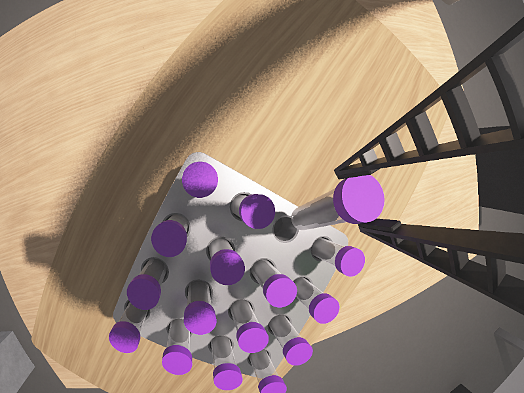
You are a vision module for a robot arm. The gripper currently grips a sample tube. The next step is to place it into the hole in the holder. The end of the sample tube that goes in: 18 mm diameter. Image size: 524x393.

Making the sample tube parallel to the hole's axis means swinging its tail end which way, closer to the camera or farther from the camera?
farther
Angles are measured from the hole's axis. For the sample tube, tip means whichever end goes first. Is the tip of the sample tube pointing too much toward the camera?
No
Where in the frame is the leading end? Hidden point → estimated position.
x=302, y=218
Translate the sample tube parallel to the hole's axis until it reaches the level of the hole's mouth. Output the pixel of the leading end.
x=290, y=215
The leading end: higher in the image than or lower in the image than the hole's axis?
higher
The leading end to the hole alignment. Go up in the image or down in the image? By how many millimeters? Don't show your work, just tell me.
down, 12.3 mm
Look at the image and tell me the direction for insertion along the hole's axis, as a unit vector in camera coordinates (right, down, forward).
[-0.23, -0.04, 0.97]
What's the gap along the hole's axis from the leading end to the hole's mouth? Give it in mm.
25.4 mm
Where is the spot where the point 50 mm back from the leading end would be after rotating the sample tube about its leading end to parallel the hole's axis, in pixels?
x=335, y=227
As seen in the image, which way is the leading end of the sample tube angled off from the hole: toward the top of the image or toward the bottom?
bottom
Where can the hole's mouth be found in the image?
x=285, y=229
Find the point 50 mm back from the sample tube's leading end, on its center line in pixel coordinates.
x=328, y=209
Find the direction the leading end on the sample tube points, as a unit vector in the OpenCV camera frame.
[-0.14, 0.16, 0.98]
